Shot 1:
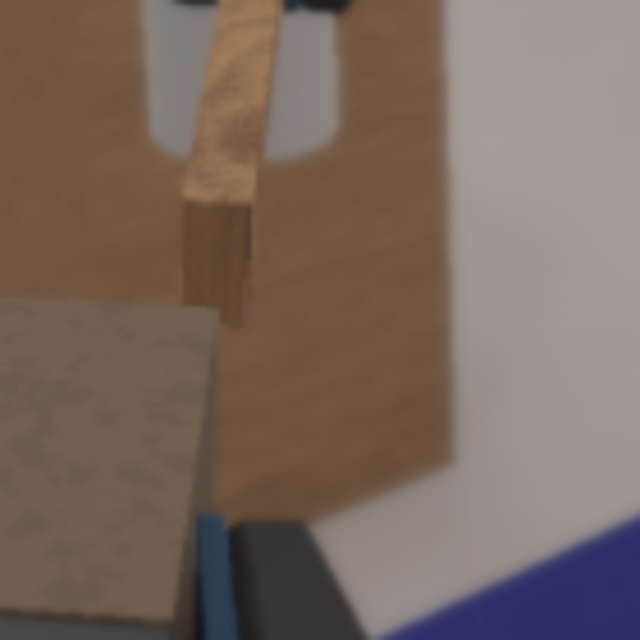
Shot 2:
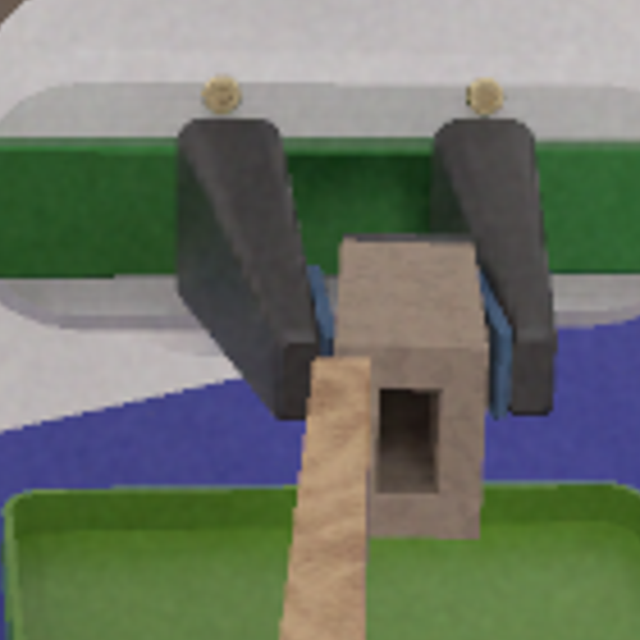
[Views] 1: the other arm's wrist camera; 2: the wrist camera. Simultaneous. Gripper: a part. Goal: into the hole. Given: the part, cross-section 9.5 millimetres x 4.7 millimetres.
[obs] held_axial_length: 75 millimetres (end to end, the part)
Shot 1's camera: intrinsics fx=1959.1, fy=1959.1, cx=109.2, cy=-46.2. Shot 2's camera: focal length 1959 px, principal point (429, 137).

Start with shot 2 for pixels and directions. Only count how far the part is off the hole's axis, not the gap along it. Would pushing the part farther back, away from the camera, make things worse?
No
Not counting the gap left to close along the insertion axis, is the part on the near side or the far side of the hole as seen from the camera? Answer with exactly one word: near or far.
near
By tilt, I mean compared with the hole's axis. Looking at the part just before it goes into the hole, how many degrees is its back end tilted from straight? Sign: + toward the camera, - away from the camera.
+3.9°
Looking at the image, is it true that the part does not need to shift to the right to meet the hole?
No
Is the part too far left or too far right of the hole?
left
